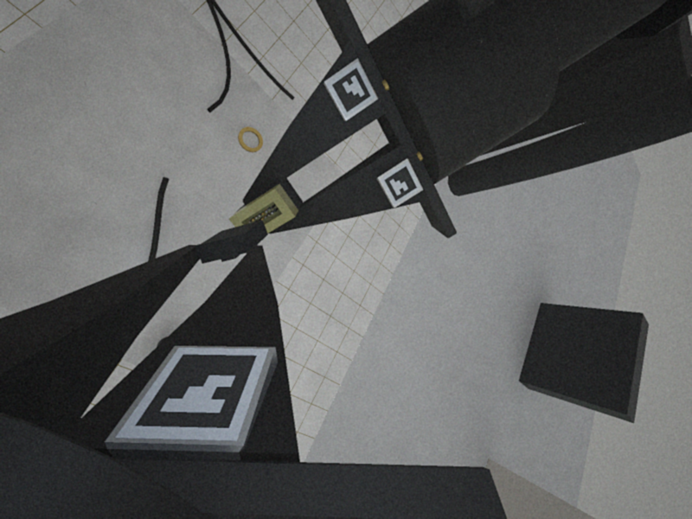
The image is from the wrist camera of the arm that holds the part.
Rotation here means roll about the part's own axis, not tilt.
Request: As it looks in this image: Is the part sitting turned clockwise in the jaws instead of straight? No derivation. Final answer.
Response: No
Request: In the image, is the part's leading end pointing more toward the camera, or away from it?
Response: Away
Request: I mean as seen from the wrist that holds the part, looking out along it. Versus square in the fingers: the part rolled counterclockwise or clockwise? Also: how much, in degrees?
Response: Counterclockwise, 15°
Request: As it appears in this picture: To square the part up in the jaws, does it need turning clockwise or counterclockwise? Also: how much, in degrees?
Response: Clockwise, 15°
